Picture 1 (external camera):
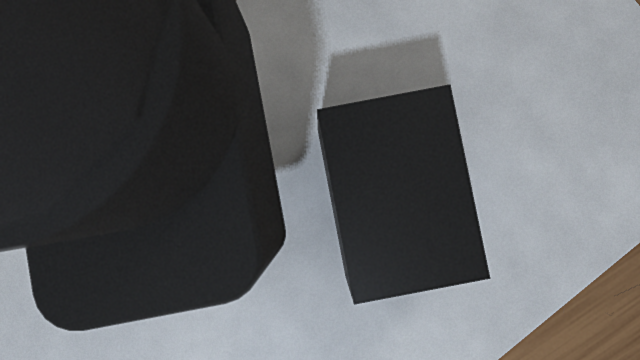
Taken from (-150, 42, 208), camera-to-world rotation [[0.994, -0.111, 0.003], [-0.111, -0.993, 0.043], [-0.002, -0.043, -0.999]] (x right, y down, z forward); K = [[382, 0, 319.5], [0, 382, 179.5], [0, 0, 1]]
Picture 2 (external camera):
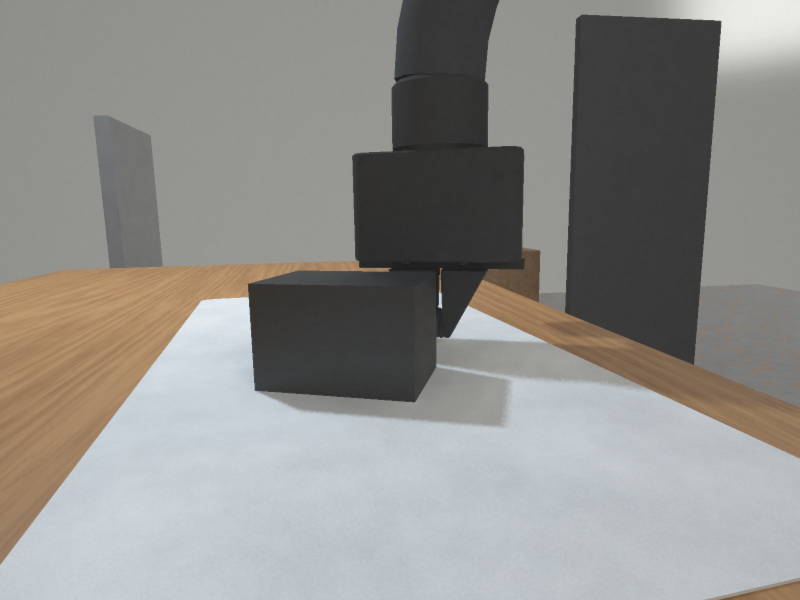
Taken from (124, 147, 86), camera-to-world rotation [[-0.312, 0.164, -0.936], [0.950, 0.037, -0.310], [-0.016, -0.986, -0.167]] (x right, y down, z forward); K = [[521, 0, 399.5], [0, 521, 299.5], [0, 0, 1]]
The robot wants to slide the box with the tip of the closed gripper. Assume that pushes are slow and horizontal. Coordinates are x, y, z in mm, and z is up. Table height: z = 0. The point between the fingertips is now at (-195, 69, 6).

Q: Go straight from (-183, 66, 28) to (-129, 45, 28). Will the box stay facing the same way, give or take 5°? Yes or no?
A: Yes
